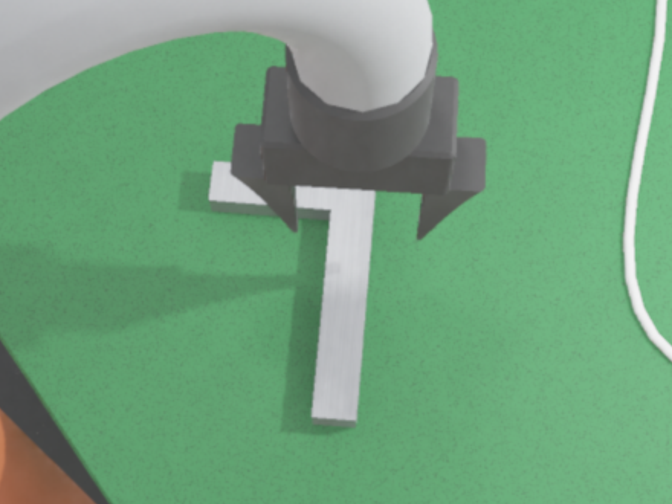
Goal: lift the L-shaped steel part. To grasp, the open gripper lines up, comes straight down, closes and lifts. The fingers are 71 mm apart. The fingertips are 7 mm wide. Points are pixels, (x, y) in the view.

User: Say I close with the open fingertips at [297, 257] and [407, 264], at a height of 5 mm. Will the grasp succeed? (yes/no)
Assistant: yes
